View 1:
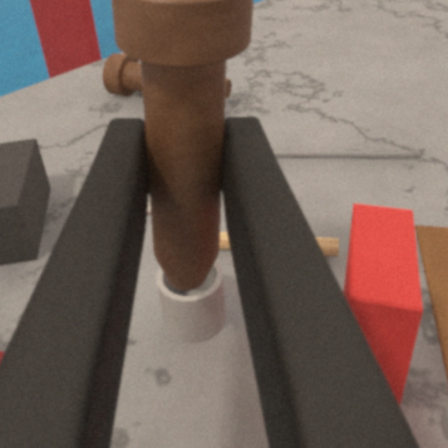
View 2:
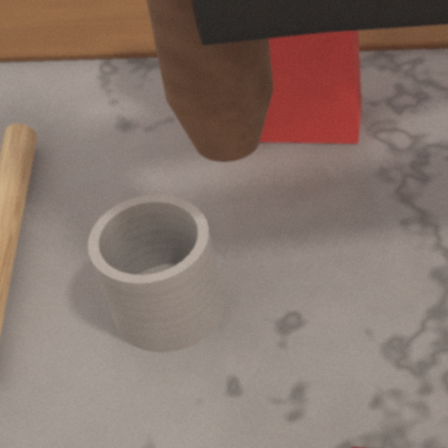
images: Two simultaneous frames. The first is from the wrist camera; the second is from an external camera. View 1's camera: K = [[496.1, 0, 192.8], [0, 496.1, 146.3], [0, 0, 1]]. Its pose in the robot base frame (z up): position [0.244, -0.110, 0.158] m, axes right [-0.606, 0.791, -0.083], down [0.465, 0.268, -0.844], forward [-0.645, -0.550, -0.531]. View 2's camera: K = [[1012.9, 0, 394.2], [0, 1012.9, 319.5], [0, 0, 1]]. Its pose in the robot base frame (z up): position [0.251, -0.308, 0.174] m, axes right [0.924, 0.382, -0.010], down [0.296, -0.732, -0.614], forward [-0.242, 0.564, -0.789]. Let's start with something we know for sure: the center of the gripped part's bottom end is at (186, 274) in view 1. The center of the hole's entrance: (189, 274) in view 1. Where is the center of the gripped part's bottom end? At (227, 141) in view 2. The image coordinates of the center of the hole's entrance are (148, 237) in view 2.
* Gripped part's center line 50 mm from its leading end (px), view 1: (184, 140)
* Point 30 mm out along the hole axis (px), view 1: (181, 210)
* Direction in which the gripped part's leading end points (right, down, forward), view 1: [0.00, 0.83, 0.56]
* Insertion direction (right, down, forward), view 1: [0.08, 0.84, 0.53]
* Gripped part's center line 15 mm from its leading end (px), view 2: (217, 74)
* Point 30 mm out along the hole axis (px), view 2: (114, 123)
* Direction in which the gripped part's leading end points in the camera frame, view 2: [0.00, 0.68, 0.73]
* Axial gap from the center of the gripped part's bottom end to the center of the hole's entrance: 20.1 mm
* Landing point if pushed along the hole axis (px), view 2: (241, 215)
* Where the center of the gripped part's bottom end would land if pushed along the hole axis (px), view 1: (192, 317)
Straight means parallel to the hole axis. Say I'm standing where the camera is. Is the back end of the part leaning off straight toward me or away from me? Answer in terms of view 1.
Toward
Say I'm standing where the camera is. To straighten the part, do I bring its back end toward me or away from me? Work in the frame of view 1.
Away
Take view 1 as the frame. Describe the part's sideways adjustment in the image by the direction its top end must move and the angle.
Left, 4.4°
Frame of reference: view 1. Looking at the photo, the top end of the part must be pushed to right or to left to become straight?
left
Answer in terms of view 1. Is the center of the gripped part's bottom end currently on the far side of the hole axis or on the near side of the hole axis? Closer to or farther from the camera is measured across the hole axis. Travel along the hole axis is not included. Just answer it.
Near side
